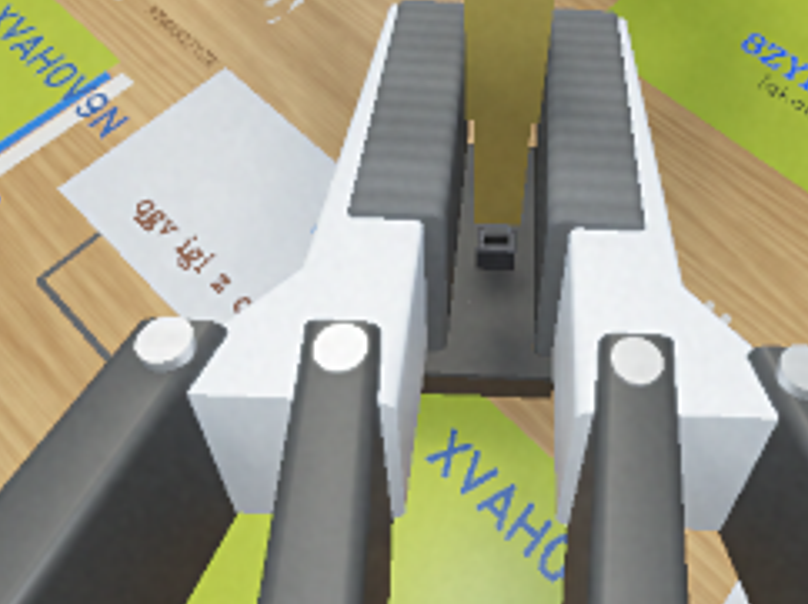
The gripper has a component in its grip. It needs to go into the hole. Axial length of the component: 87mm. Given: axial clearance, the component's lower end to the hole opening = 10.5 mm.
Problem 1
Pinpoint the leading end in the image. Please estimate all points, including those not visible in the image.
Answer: x=496, y=230
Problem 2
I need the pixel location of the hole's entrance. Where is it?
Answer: x=496, y=240
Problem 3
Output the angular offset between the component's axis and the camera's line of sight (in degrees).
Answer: 24
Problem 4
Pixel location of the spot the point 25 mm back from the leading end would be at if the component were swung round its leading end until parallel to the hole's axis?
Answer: x=500, y=171
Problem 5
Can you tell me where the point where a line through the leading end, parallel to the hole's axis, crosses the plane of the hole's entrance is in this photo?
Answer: x=495, y=250
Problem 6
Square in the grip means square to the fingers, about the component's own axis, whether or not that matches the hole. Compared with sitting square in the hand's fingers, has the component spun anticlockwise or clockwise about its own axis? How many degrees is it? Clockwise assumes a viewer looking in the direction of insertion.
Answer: Can't tell exactly from this view: somewhere between 13° clockwise and 21° anticlockwise. I'd look again from closer, or from another side.
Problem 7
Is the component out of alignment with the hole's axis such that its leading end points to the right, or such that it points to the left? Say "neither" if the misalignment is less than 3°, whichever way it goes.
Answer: neither
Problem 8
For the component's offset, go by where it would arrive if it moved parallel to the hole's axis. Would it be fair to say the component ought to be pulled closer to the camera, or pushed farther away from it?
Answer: pushed
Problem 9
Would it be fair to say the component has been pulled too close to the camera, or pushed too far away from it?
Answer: pulled
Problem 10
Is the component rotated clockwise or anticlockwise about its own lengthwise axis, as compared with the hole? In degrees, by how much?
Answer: Hard to tell from this view: probably between 14° clockwise and 20° anticlockwise. A closer look or another angle would help.
